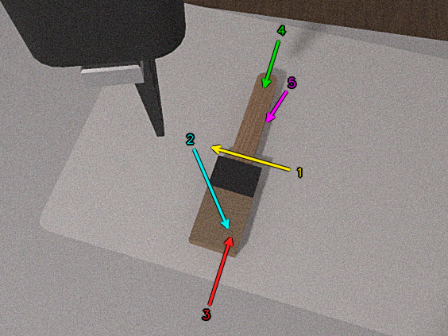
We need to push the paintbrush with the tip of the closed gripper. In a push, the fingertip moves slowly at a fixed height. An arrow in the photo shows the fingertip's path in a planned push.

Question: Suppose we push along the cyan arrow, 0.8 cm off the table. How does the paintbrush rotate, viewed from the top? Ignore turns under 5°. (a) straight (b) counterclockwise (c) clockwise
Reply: b
